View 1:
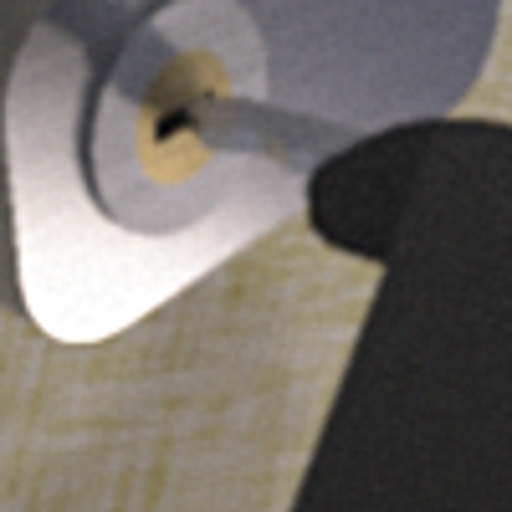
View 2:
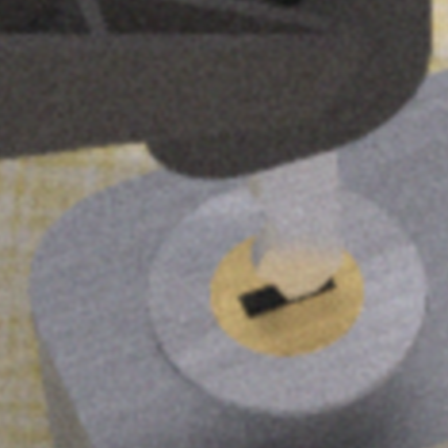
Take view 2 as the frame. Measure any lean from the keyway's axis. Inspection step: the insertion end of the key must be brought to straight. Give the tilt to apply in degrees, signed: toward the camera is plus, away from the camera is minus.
-2.8°

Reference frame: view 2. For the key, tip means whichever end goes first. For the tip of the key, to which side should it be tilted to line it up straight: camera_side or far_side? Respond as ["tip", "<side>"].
["tip", "far_side"]

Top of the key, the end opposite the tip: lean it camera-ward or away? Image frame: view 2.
Camera-ward

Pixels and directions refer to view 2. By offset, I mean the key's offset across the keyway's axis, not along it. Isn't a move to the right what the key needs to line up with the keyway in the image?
No

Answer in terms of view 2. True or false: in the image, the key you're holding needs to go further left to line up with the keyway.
True
